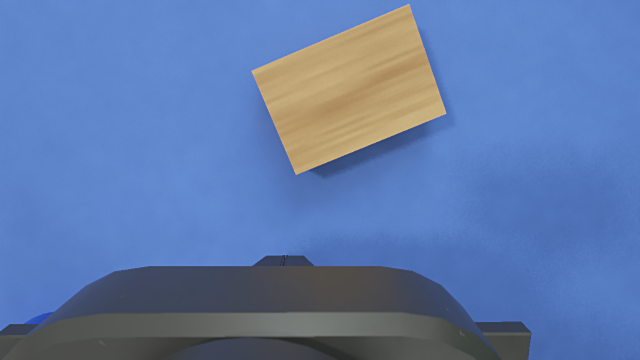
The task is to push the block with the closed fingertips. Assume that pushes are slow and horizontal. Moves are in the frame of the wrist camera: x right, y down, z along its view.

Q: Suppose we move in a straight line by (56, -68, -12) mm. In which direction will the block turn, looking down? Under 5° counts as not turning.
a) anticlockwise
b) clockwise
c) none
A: a

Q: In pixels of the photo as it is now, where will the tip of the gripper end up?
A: (424, 93)

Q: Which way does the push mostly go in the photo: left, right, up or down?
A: up

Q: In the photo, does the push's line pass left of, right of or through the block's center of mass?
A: Right of it
